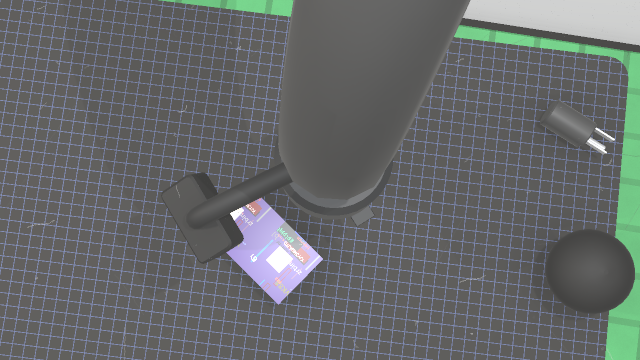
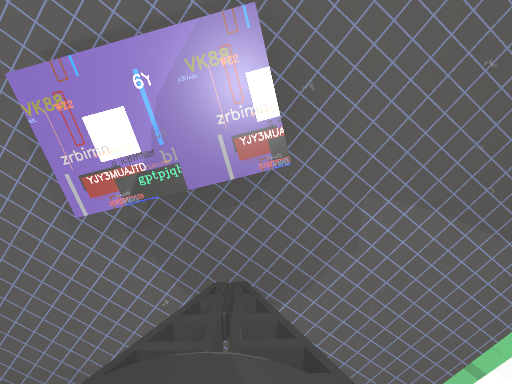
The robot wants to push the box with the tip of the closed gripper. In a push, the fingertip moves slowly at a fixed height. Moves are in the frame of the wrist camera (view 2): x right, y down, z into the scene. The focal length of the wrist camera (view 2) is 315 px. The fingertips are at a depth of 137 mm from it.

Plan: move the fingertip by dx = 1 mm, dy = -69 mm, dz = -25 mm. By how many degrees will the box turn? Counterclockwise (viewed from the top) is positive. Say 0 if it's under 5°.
27

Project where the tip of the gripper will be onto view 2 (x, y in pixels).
(227, 123)

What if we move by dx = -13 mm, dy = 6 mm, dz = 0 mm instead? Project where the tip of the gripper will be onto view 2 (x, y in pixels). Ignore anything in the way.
(201, 308)
